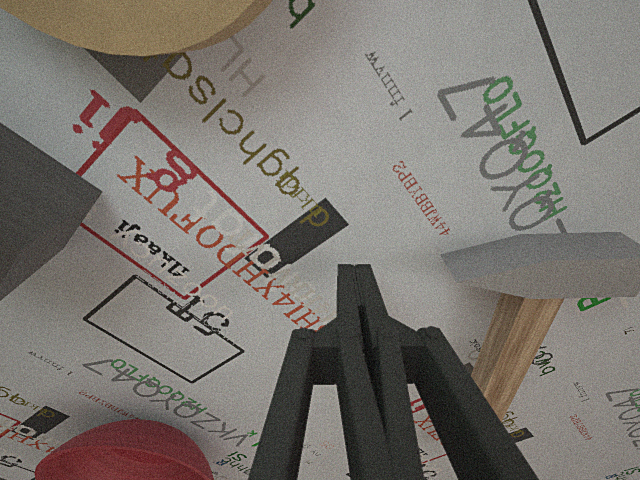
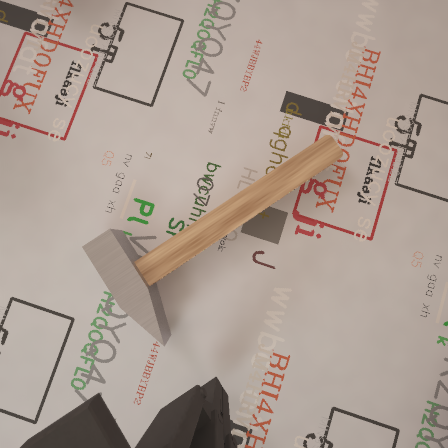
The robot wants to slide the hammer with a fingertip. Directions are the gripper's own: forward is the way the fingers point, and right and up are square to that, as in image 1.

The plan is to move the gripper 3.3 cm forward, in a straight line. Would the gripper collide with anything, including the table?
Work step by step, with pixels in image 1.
Path of the gripper's tip: (352, 281) to (346, 243)
Height above the table: 1.3 cm to -2.0 cm
After 1.4 cm, a finger hits the table at (353, 247).
Answer: Yes

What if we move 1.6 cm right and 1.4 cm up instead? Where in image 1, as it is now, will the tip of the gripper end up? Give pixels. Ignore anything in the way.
(390, 256)

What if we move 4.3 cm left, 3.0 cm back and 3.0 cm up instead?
(238, 269)

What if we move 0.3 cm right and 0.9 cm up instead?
(361, 265)
